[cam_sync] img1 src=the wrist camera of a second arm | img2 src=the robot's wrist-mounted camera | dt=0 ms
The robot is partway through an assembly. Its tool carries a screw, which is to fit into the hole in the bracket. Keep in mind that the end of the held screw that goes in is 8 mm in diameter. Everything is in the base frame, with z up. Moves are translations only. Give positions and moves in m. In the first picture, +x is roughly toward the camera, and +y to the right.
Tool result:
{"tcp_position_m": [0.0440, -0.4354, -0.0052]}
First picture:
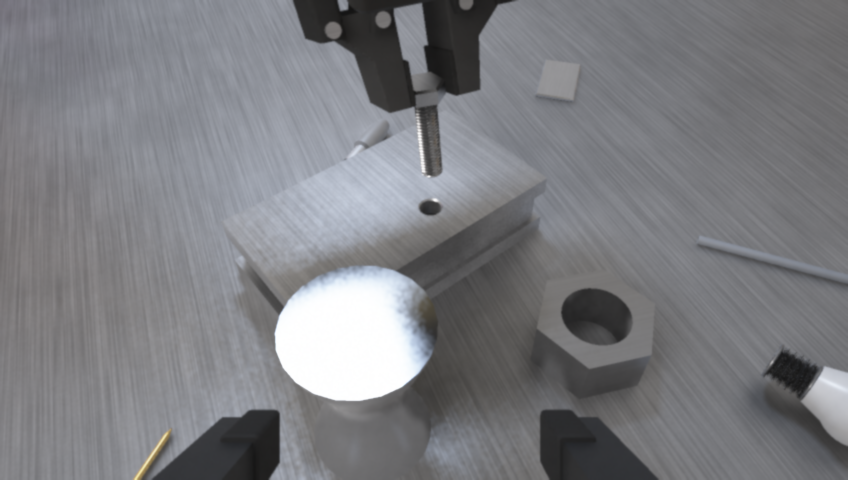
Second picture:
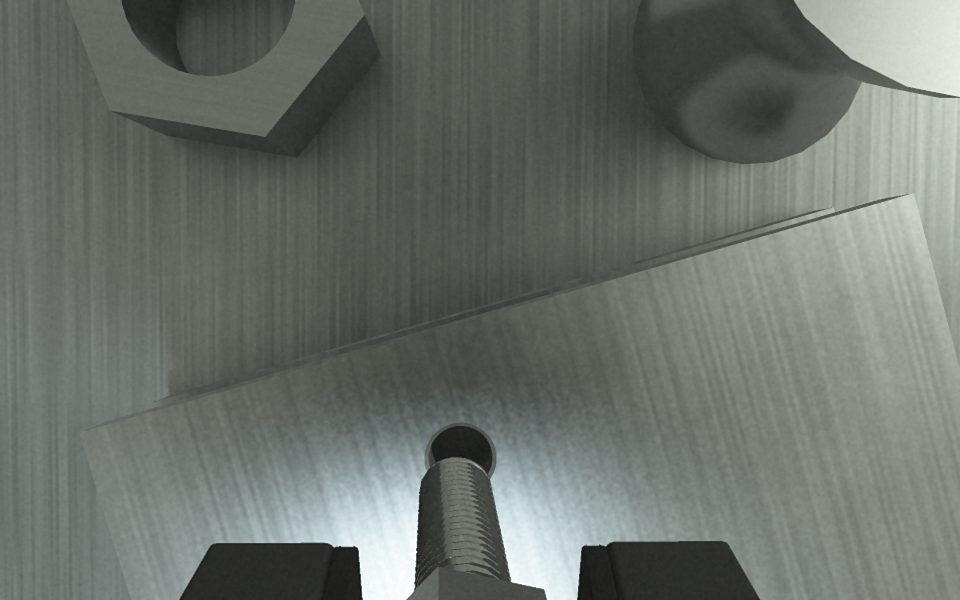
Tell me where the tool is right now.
[0.0440, -0.4354, -0.0052]

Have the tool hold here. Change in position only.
[0.0000, 0.0000, 0.0000]

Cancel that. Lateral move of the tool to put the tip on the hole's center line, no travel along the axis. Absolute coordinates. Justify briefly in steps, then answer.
Now at [0.0440, -0.4354, -0.0052]
Move by [-0.0008, -0.0009, 0.0000]
x: 0.0440 - 0.0008 = 0.0432
y: -0.4354 - 0.0009 = -0.4363
z: -0.0052 + 0.0000 = -0.0052
So: [0.0432, -0.4363, -0.0052]
